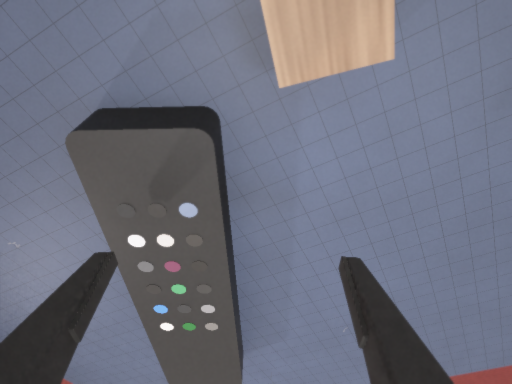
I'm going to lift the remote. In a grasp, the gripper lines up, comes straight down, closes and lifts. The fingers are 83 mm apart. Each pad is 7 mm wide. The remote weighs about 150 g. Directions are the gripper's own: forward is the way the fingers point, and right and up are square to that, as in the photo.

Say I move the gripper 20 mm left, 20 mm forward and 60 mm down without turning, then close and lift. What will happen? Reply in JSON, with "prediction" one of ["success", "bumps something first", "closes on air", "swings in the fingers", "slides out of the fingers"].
{"prediction": "success"}

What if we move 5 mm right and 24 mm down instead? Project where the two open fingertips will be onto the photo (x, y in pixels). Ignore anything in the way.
(143, 297) and (341, 301)
